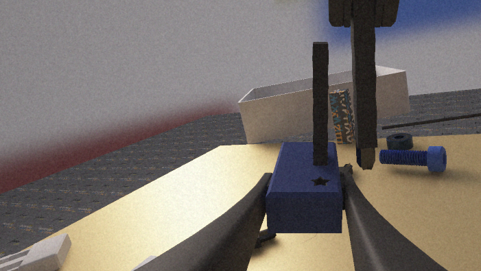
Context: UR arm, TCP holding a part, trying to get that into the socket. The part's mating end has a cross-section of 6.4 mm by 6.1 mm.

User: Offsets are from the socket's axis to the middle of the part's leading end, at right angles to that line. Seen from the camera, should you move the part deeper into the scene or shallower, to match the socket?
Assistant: Deeper

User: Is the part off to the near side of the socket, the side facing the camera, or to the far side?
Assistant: near

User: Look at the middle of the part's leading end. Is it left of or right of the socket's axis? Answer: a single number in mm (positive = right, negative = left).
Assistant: 16.2

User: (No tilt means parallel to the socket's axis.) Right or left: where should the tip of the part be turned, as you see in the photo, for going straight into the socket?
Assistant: left

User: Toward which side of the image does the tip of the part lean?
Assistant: Right

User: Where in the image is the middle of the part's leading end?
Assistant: (366, 167)

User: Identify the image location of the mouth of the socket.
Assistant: (320, 181)

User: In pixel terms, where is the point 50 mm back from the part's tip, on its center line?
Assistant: (361, 12)

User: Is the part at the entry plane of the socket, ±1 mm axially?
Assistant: No

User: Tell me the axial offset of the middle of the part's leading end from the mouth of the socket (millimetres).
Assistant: 9.8 mm

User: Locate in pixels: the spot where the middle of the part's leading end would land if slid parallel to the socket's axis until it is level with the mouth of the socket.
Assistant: (365, 193)

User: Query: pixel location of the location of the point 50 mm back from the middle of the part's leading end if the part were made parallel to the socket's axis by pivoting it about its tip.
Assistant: (374, 12)

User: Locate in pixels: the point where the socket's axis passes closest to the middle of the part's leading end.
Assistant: (320, 157)
